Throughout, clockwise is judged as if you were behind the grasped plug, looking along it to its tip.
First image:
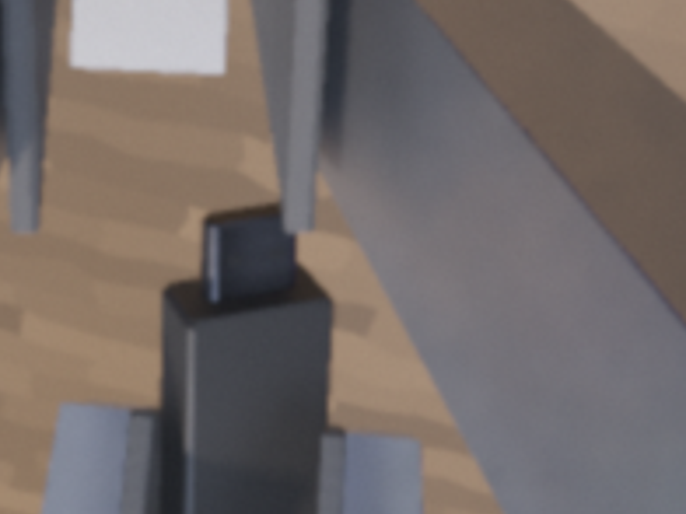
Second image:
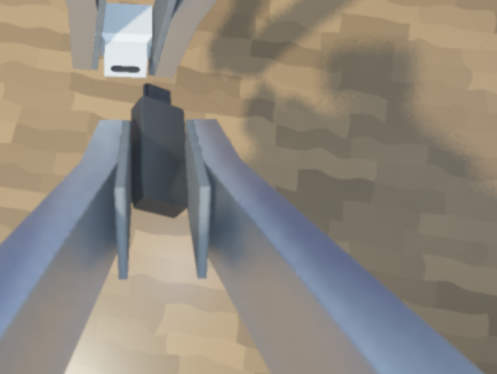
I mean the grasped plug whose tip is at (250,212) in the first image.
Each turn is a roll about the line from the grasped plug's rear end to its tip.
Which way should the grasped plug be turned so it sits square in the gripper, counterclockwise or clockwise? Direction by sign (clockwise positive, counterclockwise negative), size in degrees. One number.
-28

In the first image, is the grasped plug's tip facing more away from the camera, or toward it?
Toward

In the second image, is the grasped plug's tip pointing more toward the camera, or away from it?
Away
